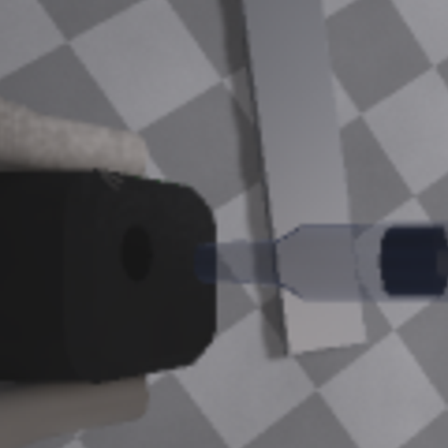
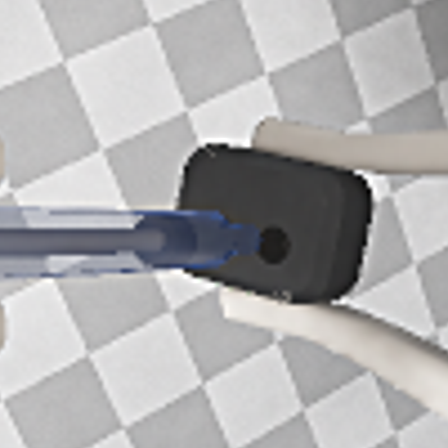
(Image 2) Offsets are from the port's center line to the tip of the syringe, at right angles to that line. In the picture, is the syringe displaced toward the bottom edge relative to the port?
No

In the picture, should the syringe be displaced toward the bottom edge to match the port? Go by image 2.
Yes
